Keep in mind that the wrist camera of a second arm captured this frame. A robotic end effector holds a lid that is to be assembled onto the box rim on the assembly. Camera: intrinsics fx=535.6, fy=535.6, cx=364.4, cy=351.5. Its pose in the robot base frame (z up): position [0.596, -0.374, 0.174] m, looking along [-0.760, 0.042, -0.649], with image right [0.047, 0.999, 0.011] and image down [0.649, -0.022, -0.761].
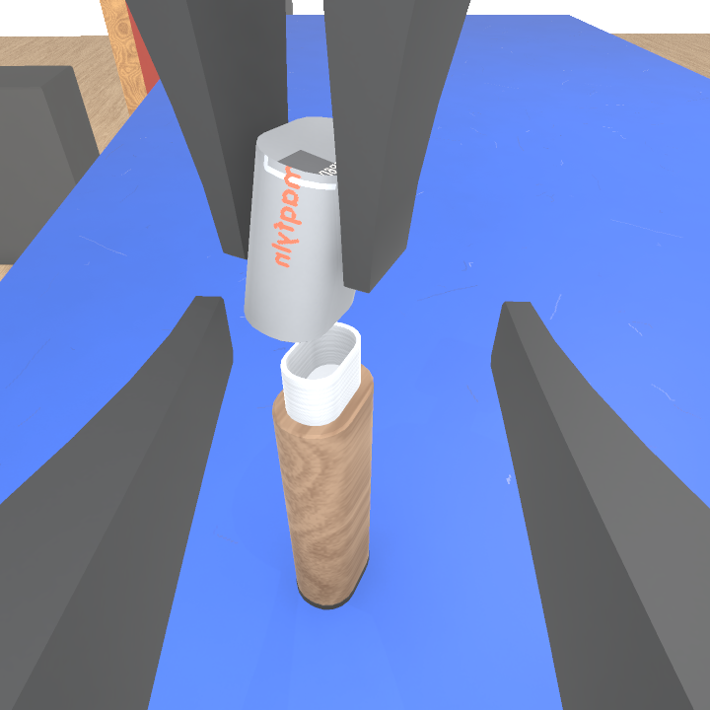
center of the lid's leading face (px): (300, 303)
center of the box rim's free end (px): (322, 350)
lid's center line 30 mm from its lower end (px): (323, 160)
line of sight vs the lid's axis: 53°
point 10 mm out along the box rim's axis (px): (320, 314)
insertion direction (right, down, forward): [-0.01, 0.76, 0.65]
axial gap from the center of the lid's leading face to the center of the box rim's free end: 13.9 mm
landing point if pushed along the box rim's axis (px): (305, 355)
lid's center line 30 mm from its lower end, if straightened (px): (288, 155)

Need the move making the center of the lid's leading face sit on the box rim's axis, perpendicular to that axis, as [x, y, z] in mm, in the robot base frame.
[-1.7, 3.6, 0.0]

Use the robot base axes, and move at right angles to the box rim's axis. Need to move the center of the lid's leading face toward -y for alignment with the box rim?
no

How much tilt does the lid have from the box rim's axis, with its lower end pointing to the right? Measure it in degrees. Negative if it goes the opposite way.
-11

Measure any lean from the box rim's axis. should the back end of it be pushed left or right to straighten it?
left

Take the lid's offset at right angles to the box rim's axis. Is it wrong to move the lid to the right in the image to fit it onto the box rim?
No

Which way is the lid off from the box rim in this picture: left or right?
left

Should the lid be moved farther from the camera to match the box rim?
Yes

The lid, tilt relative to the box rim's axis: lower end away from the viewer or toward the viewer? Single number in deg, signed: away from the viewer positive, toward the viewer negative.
2

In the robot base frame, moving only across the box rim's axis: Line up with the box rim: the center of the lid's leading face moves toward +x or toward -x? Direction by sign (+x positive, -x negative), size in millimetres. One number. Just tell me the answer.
-1.7

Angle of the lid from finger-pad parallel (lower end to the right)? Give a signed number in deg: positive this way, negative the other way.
-10
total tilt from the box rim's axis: 11°
